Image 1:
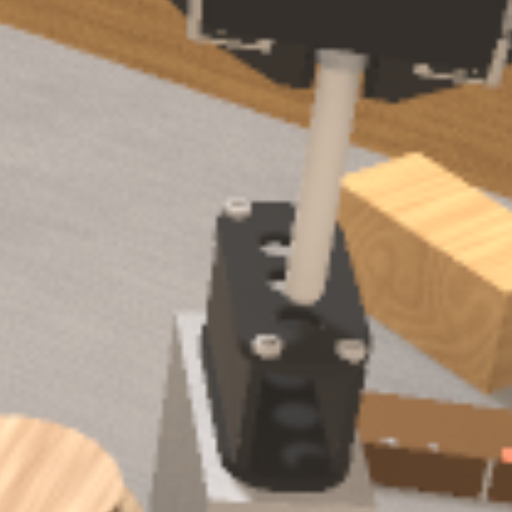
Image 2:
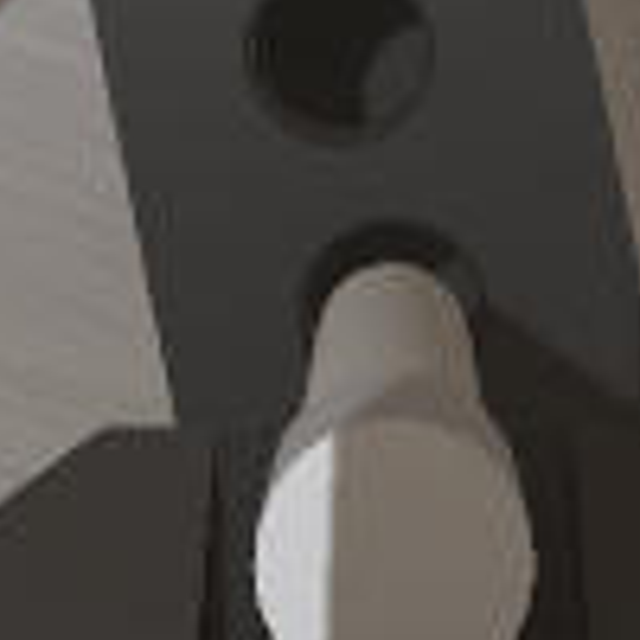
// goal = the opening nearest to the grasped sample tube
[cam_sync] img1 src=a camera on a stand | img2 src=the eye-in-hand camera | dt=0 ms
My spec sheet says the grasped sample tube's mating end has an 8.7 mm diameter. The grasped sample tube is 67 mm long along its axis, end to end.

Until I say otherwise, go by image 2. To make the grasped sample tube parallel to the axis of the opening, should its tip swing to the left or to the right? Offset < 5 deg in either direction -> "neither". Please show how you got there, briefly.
Tip at (392, 331)
50 mm back along its center line: (393, 480)
If it were straight, that would be at (391, 627)
The difference has a component of 2.1 px to the right
At about 23.4 px/mm, that's 2.1 / 23.4 = 0.1 mm
Its tail end leans asin(0.1 / 50) = 0° that way
Answer: neither
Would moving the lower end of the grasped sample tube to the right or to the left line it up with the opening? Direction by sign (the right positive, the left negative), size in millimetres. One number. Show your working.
Tip at (392, 331), opening at (392, 313)
Gap along the axis ≈ 3.9 mm
Pushed straight in, it lands at (392, 314)
Its miss has a component of 0.1 px to the left
Scale that way ≈ 16.55 px/mm
Offset = 0.1 / 16.55 = 0.0 mm
Answer: 0.0
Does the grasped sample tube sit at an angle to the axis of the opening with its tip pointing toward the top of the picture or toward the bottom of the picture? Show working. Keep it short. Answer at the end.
Tip at (392, 331)
50 mm back along its center line: (393, 480)
If it were straight, that would be at (391, 627)
The difference has a component of 144.4 px toward the top of the picture
At about 23.68 px/mm, that's 144.4 / 23.68 = 6.1 mm
Its tail end leans asin(6.1 / 50) = 7° that way, so its tip points toward the bottom of the picture
Answer: Down
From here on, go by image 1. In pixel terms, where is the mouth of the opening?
(299, 318)
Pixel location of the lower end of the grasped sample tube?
(301, 303)
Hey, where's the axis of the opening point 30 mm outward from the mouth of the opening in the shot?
(319, 197)
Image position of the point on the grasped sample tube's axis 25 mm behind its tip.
(319, 196)
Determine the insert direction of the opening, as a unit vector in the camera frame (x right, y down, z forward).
[-0.10, 0.79, 0.60]
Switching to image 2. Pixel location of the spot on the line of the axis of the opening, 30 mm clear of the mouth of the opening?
(392, 459)
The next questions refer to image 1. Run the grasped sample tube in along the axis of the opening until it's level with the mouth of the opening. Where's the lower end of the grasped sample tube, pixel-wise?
(299, 318)
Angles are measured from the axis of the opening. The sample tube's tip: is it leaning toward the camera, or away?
toward
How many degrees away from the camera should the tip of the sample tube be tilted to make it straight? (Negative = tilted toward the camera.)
7°
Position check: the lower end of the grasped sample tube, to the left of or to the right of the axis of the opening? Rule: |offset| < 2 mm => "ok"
ok
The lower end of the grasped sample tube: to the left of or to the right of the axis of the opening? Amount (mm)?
0.0 mm
